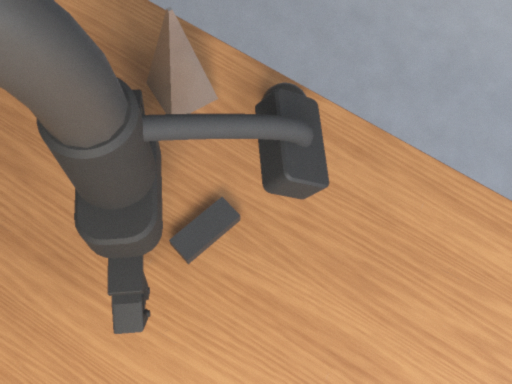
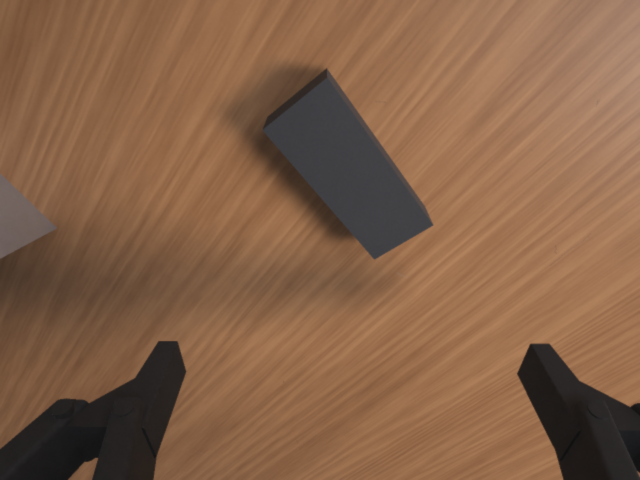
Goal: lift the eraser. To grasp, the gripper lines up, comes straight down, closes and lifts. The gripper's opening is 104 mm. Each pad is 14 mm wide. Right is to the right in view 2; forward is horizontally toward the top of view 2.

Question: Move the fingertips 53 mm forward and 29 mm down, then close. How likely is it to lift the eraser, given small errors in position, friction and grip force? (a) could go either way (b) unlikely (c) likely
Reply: c
